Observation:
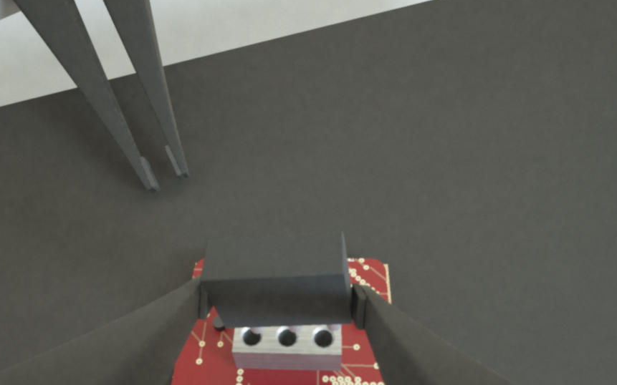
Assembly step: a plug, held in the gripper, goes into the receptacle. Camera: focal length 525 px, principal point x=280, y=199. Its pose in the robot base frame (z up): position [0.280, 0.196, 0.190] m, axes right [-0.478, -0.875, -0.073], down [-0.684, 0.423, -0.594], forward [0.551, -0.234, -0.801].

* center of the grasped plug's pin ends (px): x=295, y=325
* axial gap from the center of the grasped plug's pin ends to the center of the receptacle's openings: 12.2 mm
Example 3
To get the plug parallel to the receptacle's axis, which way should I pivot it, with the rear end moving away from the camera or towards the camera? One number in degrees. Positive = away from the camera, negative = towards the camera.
-1
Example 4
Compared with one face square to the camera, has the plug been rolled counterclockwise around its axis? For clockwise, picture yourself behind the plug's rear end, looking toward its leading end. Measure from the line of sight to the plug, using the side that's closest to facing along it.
no
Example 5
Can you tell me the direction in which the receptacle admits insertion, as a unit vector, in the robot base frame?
[-0.07, 0.04, -1.00]
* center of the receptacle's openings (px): x=287, y=336
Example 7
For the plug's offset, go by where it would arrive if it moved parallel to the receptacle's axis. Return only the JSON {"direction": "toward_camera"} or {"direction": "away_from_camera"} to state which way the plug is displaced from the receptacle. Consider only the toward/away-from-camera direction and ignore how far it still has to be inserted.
{"direction": "toward_camera"}
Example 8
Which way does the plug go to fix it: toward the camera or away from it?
Away from the camera, 2.8 mm.
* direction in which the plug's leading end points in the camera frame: [0.18, 0.65, 0.74]
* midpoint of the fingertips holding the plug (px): x=282, y=292
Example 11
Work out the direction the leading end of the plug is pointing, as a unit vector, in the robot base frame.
[-0.12, -0.06, -0.99]
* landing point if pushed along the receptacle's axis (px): x=297, y=343
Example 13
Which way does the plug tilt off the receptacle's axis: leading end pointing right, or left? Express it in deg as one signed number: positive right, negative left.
6
